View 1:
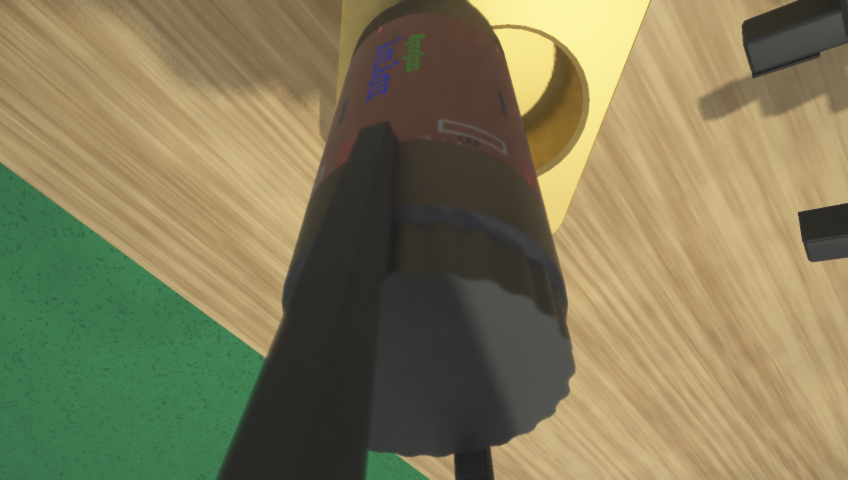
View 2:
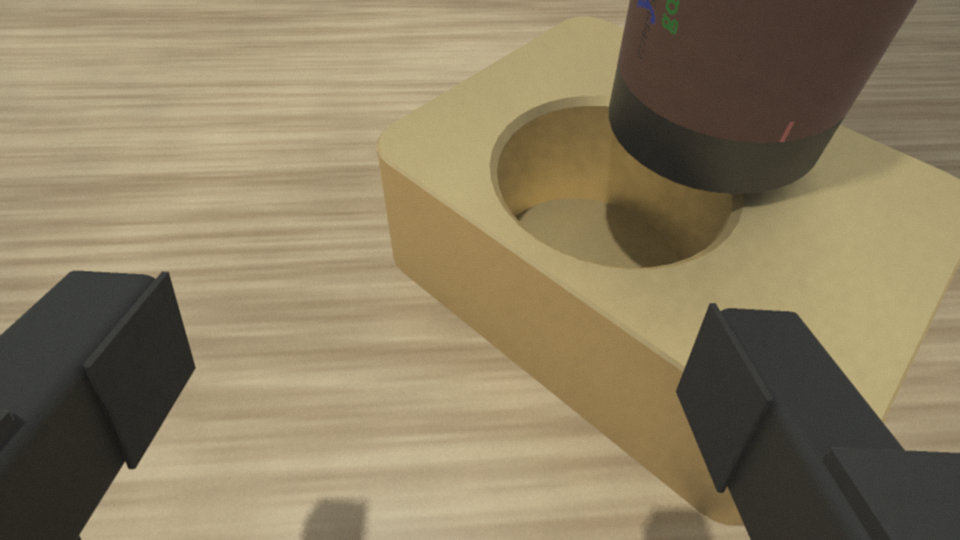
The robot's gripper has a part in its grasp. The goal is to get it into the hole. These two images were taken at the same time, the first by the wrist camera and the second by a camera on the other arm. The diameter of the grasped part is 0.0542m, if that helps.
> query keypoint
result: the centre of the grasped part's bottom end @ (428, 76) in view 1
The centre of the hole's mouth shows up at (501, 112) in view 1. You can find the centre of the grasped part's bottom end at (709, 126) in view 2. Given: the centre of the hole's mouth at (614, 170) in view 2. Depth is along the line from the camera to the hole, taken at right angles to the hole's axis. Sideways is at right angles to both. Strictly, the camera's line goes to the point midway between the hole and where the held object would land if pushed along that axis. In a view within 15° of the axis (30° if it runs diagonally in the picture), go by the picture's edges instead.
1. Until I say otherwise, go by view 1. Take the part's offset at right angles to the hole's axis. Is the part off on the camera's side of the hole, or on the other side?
the camera's side

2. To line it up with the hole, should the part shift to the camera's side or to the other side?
the other side

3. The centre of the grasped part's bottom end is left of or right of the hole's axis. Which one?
Left

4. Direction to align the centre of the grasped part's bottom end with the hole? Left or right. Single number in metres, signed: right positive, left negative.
+0.0258

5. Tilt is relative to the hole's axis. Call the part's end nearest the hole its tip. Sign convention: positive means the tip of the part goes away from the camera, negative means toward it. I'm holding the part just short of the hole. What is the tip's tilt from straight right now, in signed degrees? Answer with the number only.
-2.0

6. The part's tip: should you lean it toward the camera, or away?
away
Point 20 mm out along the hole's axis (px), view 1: (504, 138)
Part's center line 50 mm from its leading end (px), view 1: (427, 149)
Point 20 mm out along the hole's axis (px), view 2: (634, 103)
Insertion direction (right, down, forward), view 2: [-0.03, 0.61, 0.79]
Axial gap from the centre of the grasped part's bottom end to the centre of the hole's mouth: 0.0034 m
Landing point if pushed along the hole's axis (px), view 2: (705, 136)
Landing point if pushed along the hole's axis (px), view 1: (429, 72)

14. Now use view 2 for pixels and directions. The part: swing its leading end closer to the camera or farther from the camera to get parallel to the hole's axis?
Closer

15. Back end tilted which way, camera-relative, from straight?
Toward the camera.
